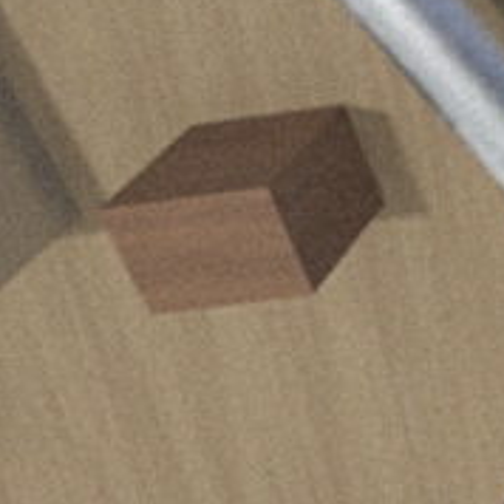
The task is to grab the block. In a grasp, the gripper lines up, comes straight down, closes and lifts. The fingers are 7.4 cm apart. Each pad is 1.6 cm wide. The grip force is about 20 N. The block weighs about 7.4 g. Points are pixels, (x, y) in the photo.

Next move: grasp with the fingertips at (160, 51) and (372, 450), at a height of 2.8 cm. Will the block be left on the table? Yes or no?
Yes
